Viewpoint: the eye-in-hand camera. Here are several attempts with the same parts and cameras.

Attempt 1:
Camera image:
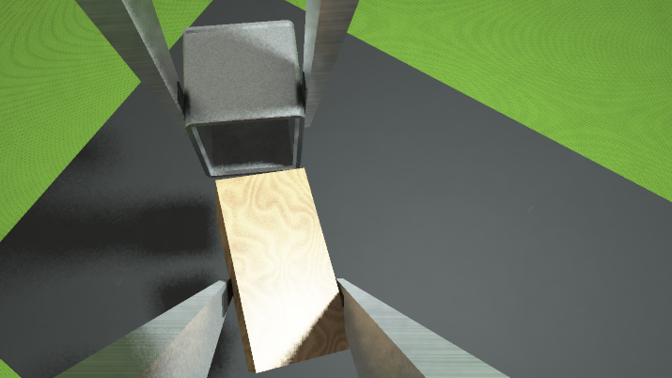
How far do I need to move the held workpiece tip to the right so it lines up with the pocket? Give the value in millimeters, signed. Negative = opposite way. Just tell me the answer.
-1.5
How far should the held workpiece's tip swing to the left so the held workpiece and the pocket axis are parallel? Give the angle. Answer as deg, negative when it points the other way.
-8.3
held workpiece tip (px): x=256, y=193
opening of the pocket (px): x=249, y=150
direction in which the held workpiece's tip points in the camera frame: [-0.23, -0.94, 0.25]

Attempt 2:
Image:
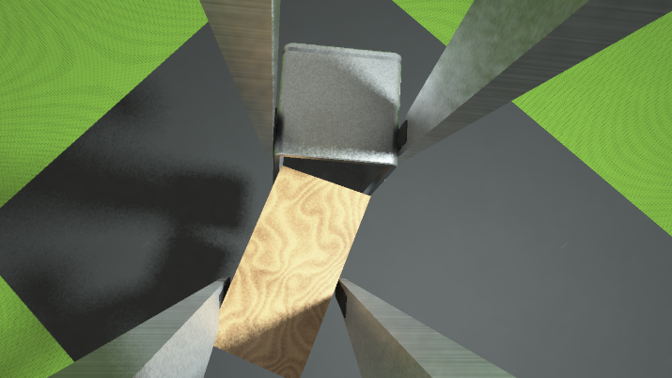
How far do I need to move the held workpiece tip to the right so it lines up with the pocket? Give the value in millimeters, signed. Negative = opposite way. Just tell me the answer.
0.6
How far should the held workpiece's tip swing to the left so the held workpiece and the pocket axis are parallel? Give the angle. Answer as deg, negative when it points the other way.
17.5
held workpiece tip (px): x=324, y=196
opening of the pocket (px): x=327, y=180
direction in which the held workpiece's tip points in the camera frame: [0.38, -0.91, 0.14]

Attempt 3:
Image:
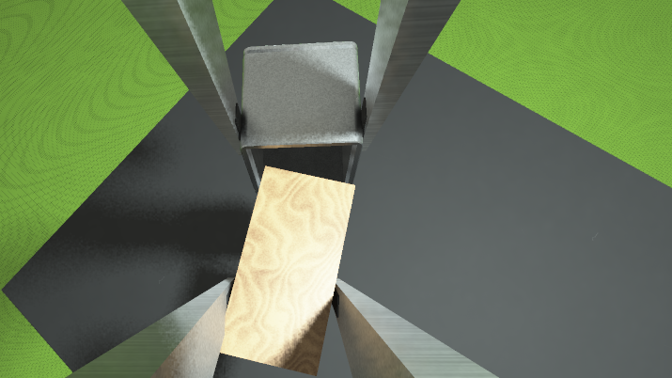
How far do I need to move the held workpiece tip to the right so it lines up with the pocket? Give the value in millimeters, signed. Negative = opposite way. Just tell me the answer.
-2.2
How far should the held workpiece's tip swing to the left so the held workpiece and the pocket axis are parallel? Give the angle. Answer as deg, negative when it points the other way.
13.1
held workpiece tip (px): x=307, y=193
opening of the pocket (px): x=302, y=172
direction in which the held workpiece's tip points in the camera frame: [0.23, -0.95, 0.23]

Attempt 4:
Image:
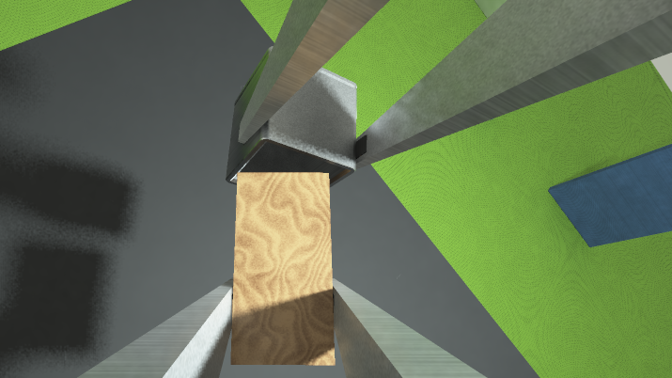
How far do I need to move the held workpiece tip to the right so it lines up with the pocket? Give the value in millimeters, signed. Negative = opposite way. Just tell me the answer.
1.4
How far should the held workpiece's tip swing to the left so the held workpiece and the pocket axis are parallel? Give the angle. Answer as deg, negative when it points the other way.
-3.7
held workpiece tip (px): x=283, y=191
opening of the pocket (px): x=287, y=176
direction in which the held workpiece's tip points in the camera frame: [0.00, -0.97, 0.25]

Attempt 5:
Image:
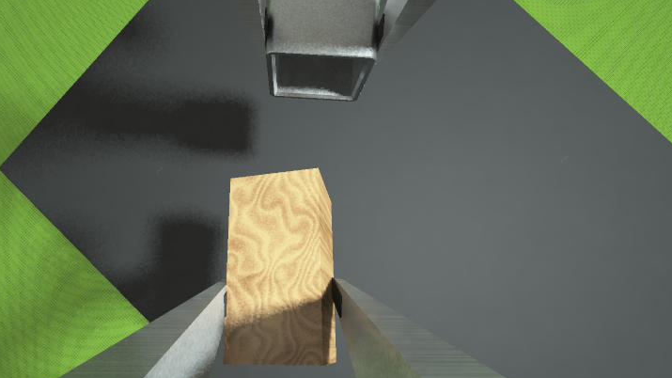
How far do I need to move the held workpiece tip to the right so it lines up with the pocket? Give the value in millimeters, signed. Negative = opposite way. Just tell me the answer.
11.7
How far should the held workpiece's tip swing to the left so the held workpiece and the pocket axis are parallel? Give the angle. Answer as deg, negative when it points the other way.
-3.8
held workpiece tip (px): x=284, y=191
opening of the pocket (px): x=316, y=80
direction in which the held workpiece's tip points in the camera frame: [0.00, -0.97, 0.25]

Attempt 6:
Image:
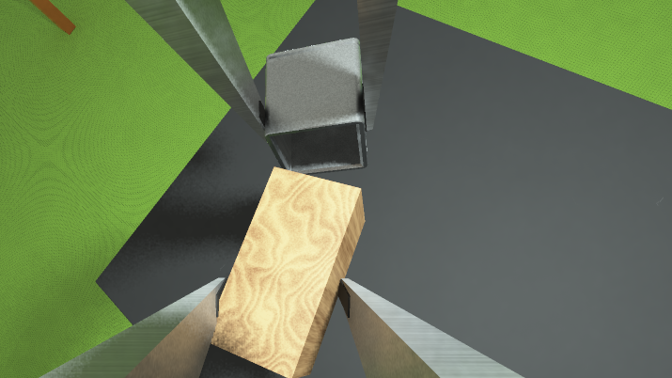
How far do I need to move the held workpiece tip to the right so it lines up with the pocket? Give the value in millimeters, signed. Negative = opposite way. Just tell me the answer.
-0.8
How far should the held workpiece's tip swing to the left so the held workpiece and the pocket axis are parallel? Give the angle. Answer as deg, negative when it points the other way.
21.3
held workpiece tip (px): x=322, y=195
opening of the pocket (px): x=319, y=152
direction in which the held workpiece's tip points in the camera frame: [0.36, -0.92, 0.16]

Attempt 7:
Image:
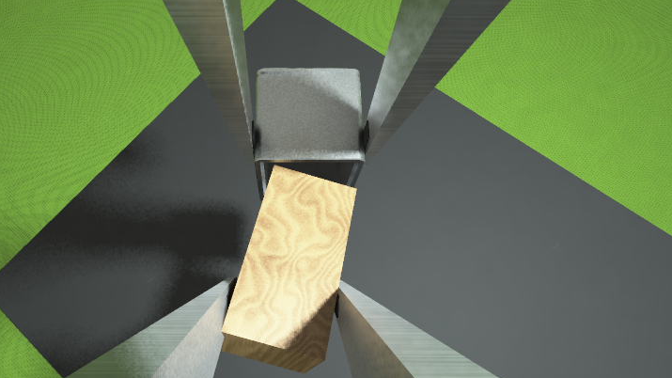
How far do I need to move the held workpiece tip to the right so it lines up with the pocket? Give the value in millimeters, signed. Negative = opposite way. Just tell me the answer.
0.0
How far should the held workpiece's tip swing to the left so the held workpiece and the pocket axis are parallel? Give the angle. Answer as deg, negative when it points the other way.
12.6
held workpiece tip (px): x=306, y=200
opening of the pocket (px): x=306, y=183
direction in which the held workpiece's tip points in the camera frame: [0.23, -0.87, 0.44]

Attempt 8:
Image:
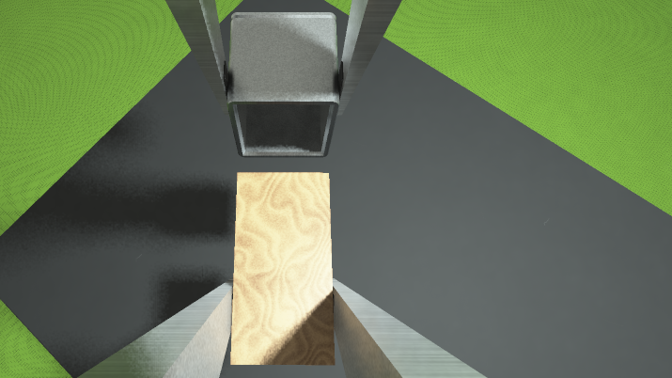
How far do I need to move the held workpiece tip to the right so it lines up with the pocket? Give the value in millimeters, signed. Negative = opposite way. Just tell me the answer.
0.0
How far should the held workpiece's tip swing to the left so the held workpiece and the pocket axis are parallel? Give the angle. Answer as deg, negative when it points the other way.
0.0
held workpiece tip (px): x=283, y=191
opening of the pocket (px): x=283, y=133
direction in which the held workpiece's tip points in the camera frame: [0.00, -0.97, 0.25]
